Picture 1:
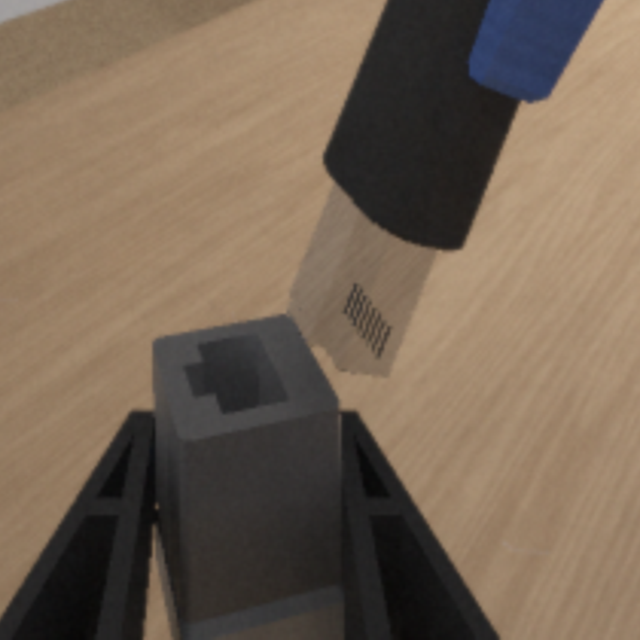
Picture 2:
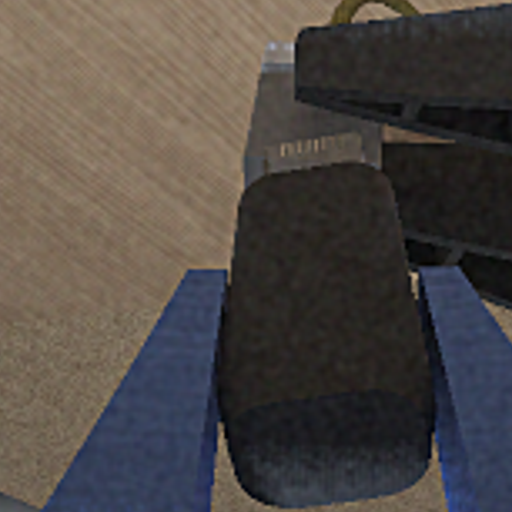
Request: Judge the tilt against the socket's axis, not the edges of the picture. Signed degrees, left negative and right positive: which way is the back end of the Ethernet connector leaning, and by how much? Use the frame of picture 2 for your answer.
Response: +4°
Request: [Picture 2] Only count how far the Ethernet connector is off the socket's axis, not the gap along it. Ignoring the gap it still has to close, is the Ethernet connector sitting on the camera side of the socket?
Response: Yes
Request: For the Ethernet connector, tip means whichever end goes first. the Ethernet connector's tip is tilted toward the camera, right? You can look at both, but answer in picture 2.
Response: no
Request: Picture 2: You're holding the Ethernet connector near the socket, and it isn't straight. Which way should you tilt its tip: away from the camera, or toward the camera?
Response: toward
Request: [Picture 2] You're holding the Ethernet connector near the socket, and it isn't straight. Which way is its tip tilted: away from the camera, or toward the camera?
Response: away
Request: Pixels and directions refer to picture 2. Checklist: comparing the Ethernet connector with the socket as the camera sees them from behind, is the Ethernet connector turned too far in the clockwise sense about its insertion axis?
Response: No
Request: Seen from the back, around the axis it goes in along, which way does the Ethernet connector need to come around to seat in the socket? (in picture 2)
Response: Clockwise
